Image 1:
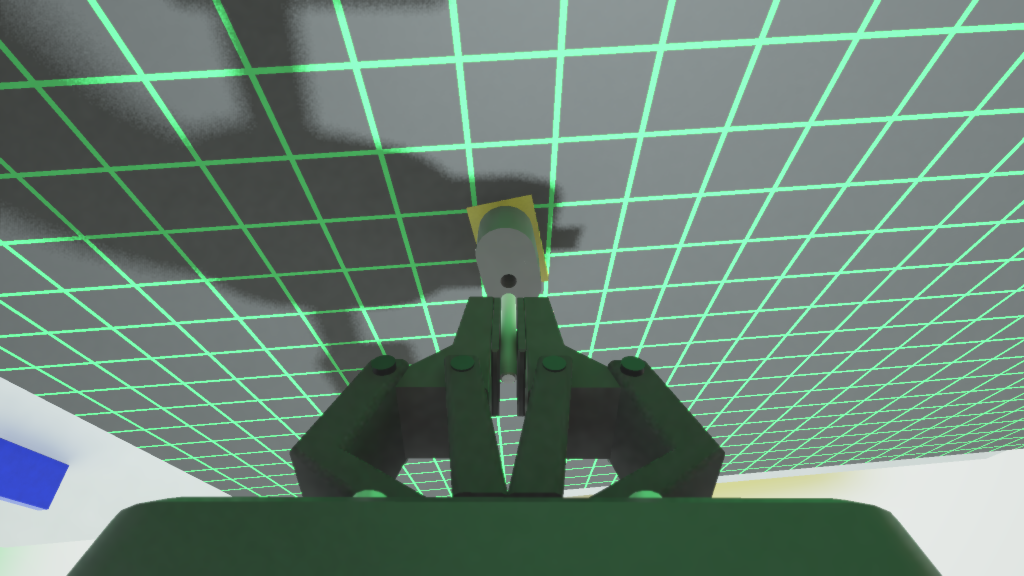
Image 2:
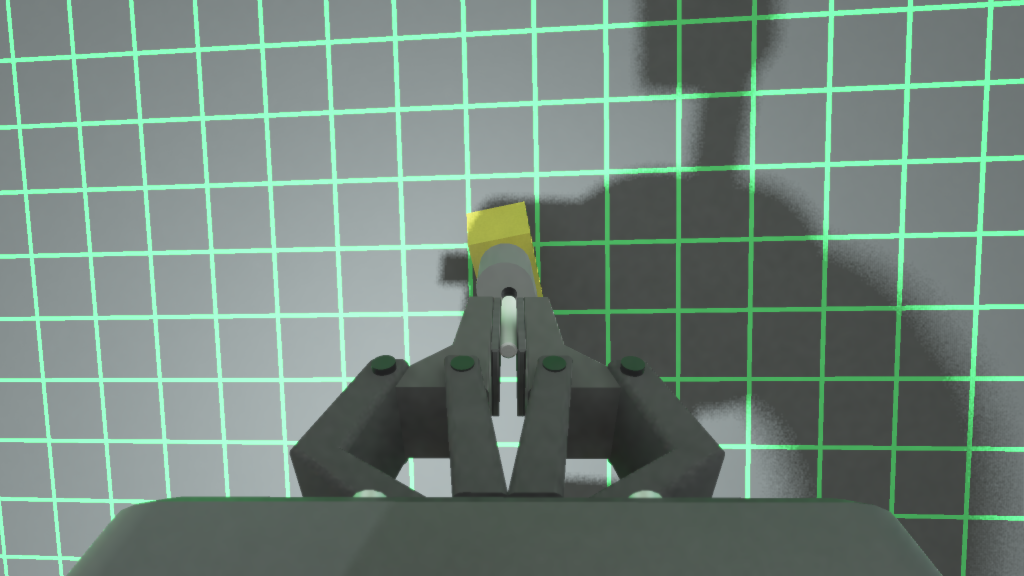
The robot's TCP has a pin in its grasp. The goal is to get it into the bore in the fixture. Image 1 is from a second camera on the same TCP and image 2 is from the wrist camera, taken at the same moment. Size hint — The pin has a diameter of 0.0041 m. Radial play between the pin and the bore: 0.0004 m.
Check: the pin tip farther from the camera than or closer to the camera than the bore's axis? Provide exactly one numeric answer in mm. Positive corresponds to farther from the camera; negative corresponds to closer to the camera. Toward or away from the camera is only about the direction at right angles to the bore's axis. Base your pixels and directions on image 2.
-1.2
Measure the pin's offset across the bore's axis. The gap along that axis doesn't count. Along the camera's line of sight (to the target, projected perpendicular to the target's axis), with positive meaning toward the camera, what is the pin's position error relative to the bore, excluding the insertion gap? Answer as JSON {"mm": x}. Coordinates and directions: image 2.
{"mm": 1.2}
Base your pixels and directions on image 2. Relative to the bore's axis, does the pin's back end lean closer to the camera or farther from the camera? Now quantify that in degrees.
closer, 5°
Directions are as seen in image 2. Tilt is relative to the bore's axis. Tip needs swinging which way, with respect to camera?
Toward the camera.
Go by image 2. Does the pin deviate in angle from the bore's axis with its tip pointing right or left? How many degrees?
0°
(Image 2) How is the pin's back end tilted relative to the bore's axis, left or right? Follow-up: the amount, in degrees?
0°
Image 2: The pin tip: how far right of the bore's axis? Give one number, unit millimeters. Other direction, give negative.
0.0
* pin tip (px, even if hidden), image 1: (508, 297)
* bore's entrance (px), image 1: (508, 281)
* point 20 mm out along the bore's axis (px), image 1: (508, 319)
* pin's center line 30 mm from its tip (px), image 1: (508, 375)
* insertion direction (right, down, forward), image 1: [0.00, -0.52, 0.85]
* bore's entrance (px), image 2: (509, 294)
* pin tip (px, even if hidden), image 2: (509, 301)
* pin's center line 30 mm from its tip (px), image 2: (508, 349)
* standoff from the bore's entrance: 7.5 mm
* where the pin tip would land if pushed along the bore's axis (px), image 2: (509, 290)
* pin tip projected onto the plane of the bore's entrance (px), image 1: (508, 284)
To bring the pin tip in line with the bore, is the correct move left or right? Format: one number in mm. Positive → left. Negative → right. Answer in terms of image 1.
0.0
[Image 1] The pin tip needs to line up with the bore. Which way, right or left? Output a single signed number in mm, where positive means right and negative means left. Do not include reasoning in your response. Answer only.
0.0
